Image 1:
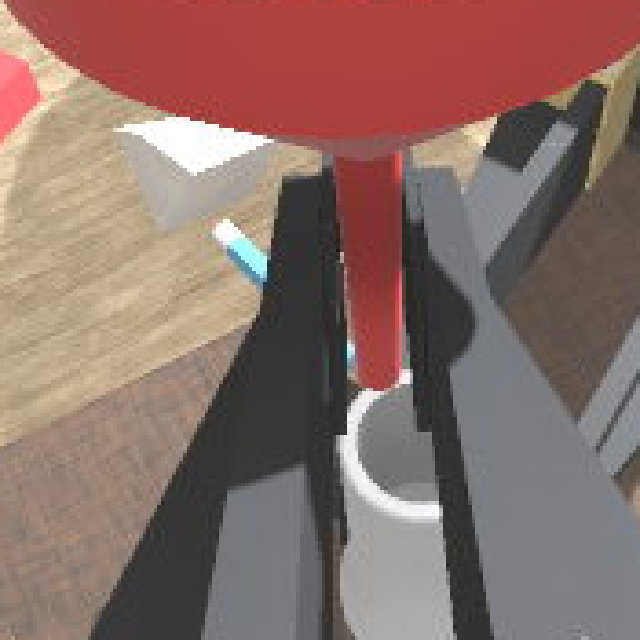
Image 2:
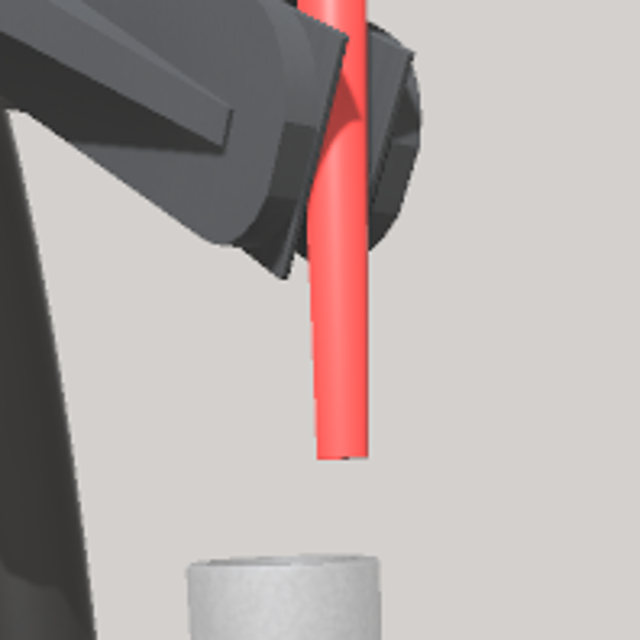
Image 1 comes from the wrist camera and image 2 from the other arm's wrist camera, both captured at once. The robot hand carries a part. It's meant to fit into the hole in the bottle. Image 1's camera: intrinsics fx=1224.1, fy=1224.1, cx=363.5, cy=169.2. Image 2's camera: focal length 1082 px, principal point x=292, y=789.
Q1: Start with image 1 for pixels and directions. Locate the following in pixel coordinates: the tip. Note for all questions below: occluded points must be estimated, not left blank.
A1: x=378, y=371

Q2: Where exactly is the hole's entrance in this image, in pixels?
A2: x=422, y=440

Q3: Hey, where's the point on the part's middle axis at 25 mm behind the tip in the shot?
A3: x=371, y=241

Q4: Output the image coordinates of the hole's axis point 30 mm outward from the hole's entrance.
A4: x=422, y=301

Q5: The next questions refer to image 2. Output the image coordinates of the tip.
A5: x=342, y=458

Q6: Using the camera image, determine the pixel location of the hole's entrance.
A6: x=282, y=560

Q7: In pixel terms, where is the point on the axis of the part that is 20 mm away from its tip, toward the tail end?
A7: x=337, y=224

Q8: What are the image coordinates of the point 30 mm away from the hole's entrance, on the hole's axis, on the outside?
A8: x=270, y=220

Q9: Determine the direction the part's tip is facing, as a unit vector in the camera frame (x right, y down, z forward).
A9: [0.03, 0.97, 0.26]

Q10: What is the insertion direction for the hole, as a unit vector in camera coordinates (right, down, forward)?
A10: [0.03, 0.97, 0.26]

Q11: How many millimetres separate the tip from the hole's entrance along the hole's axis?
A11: 9.3 mm

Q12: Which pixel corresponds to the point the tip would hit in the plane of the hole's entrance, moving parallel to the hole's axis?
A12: x=344, y=558

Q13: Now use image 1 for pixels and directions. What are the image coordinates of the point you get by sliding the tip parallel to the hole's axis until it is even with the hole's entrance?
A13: x=381, y=409

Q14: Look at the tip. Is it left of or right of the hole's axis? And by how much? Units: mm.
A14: 4.6 mm left

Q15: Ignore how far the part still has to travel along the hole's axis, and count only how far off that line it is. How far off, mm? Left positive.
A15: 4.6 mm

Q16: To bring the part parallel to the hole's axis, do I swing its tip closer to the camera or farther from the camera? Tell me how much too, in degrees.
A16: 0°

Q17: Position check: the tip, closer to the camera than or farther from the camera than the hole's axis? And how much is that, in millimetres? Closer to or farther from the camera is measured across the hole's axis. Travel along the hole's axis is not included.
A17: 3.9 mm farther

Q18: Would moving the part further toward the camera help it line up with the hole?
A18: Yes

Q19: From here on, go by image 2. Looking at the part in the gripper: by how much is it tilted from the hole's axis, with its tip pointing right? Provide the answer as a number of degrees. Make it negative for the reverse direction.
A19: 0

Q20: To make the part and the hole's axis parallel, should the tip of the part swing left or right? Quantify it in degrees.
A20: 0°
